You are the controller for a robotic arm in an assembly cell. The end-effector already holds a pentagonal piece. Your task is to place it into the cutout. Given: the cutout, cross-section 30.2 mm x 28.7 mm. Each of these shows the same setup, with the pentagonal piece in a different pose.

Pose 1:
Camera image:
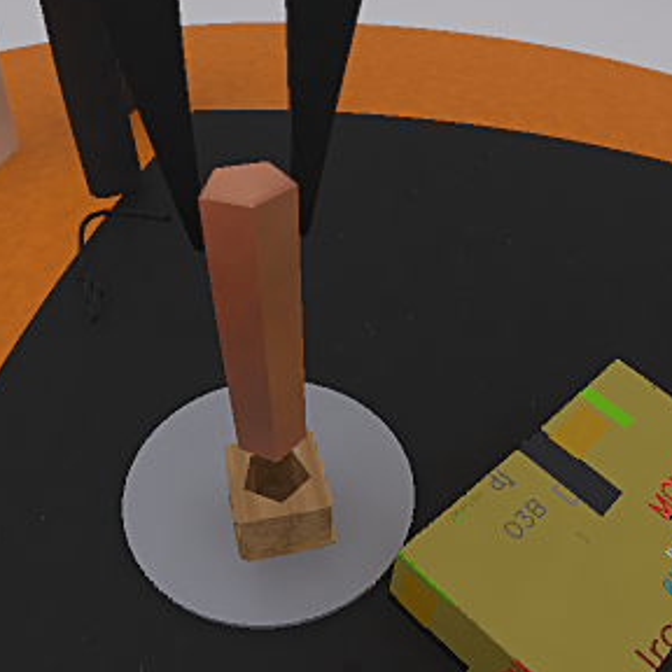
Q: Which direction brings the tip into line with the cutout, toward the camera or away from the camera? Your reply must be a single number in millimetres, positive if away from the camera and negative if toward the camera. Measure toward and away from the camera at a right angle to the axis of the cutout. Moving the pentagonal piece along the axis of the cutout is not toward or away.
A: 0.0

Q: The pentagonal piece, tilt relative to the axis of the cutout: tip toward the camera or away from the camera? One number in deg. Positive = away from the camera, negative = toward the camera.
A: 0.0

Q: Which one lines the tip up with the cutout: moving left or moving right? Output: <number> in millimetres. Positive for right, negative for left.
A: 0.0

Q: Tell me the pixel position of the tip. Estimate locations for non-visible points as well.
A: (271, 436)

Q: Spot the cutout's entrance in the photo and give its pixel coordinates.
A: (275, 474)

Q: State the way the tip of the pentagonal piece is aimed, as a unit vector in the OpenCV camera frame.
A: [-0.02, 0.61, 0.79]

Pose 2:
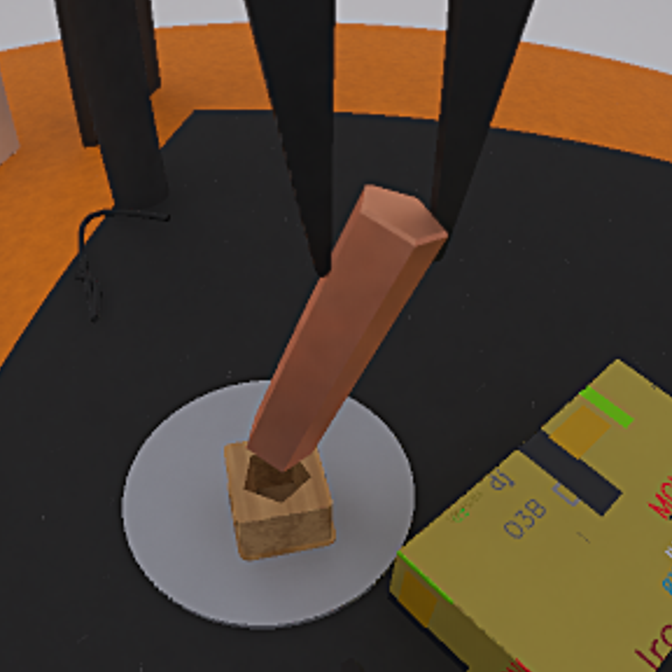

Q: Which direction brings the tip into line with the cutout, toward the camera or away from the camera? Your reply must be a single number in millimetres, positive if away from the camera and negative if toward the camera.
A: 4.9

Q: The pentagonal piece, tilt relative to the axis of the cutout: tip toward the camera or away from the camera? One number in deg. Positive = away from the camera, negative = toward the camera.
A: 4.2

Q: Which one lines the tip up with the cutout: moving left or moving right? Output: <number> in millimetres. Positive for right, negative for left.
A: -2.2

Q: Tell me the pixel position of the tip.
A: (277, 443)

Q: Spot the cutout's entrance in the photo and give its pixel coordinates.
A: (275, 474)

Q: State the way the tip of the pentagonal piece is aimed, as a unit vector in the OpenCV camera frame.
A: [-0.38, 0.56, 0.74]

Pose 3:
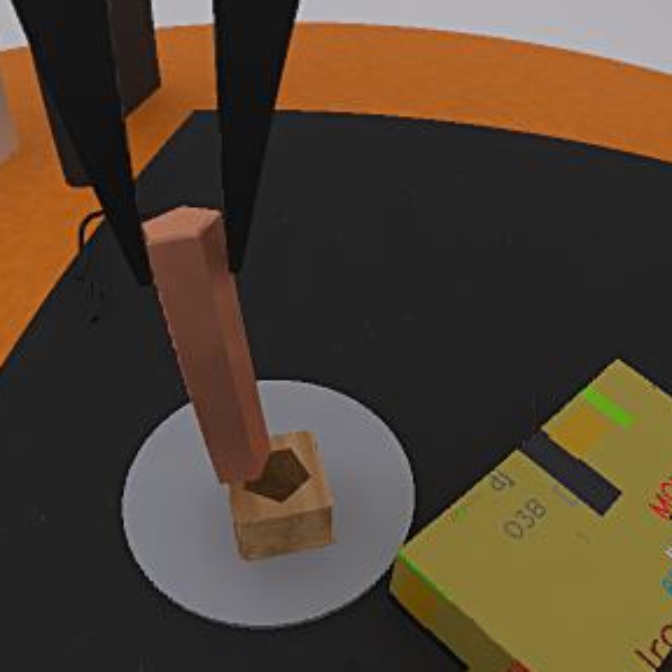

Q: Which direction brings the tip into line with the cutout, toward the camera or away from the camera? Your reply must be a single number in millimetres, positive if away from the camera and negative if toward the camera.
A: -3.4

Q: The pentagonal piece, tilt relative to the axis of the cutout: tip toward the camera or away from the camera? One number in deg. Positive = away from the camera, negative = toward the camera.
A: -7.3

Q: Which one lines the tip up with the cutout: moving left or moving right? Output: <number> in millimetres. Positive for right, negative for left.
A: 14.6

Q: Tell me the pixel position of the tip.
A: (240, 463)

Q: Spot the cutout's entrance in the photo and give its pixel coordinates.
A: (275, 474)

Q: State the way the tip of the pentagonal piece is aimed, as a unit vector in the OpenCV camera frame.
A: [0.08, 0.70, 0.71]

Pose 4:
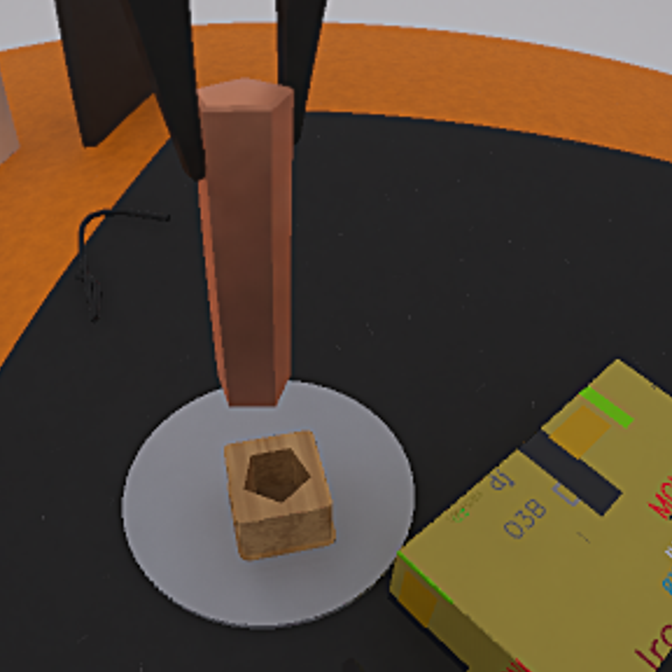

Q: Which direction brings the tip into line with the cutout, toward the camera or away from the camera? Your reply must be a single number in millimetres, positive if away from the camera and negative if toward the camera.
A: -4.2

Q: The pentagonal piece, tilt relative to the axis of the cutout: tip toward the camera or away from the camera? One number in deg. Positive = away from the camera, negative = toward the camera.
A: 0.7

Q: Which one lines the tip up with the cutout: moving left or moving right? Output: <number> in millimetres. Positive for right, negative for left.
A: 4.4

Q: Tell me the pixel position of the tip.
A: (253, 386)

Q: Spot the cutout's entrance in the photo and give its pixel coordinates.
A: (275, 474)

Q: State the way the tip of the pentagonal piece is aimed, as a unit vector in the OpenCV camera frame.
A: [-0.06, 0.61, 0.79]

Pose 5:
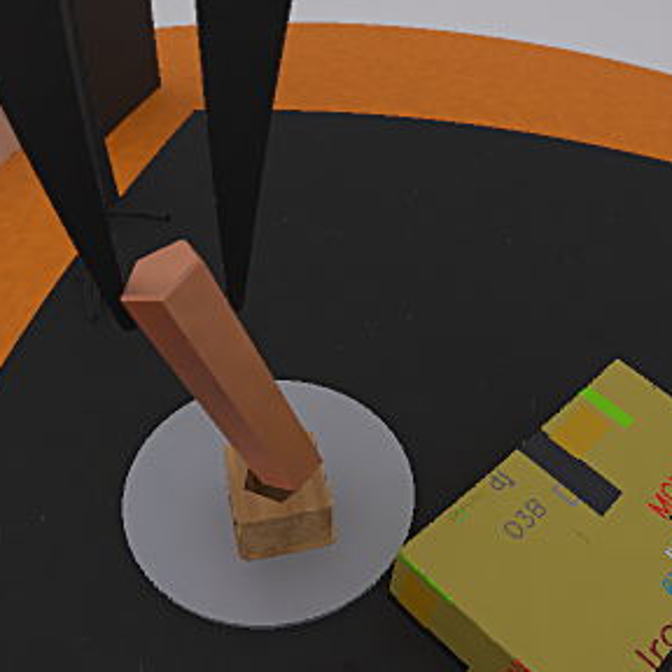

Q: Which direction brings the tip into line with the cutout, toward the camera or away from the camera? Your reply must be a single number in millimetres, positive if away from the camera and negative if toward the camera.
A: 3.1

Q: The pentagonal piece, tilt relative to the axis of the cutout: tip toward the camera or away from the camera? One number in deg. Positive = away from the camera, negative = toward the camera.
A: 2.1

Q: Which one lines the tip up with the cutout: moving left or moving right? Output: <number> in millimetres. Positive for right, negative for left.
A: -7.4

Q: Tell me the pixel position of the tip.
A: (291, 465)

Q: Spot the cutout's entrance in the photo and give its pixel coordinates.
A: (275, 474)

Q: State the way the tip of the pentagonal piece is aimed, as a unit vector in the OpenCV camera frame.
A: [0.28, 0.53, 0.80]

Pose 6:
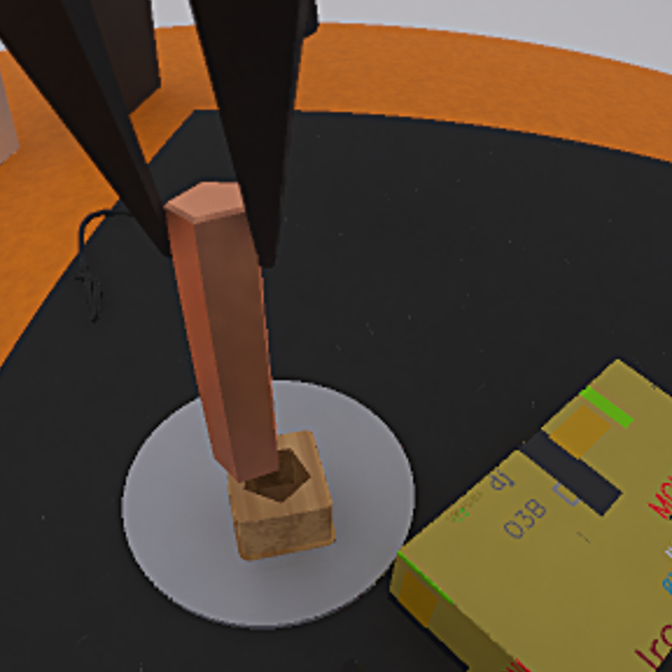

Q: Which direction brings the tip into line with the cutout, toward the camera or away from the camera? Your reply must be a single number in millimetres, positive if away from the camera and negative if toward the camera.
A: 5.6

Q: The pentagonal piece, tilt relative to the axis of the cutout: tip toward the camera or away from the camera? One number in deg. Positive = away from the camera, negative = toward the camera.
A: -3.7

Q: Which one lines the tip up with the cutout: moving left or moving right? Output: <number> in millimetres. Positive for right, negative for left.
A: 9.9

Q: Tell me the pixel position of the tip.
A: (249, 457)

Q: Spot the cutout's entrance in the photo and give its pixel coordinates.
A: (275, 474)

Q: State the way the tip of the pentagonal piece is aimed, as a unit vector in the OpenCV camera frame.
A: [-0.01, 0.66, 0.75]

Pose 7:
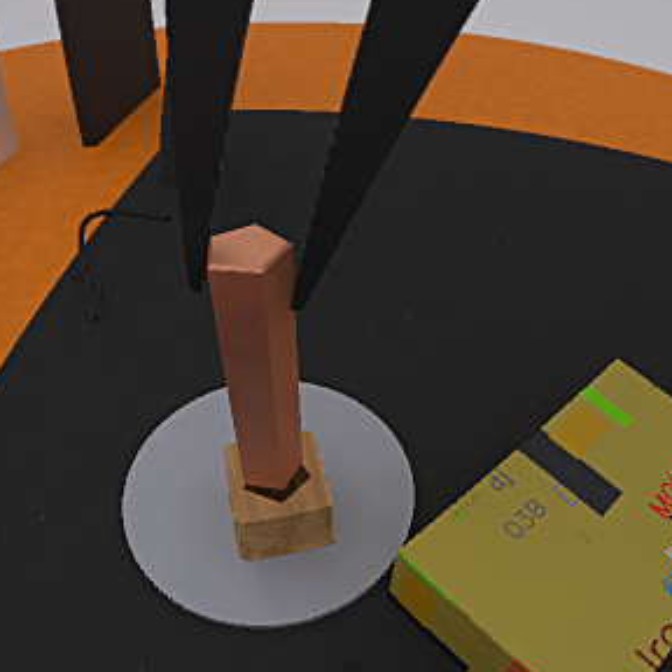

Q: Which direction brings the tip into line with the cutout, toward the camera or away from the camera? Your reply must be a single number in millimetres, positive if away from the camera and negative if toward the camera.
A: -2.6

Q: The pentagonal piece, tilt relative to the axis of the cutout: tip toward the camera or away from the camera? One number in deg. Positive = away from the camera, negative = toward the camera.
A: 0.0

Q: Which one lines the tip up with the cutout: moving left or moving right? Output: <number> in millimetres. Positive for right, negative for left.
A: 2.0

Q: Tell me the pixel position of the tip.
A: (270, 466)

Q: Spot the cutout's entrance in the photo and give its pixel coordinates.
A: (275, 474)

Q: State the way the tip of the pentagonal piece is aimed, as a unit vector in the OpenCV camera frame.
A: [-0.02, 0.61, 0.79]

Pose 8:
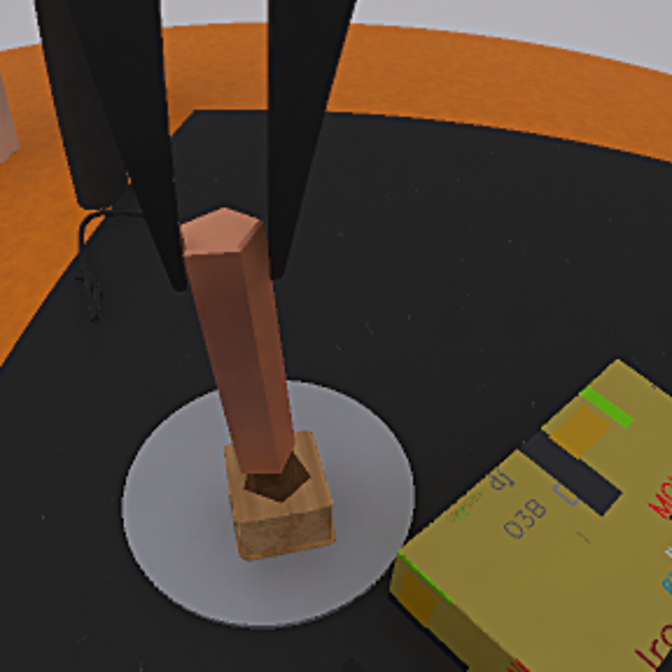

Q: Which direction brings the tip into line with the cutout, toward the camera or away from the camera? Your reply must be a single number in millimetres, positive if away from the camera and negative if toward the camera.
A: -6.3

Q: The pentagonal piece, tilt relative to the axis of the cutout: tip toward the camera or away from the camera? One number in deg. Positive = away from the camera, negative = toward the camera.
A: 0.0

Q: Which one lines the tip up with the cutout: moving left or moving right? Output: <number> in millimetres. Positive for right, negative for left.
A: 4.1

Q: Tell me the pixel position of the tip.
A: (263, 453)

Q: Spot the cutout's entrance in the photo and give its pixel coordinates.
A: (275, 474)

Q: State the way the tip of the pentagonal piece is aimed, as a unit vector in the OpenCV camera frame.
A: [0.03, 0.61, 0.79]
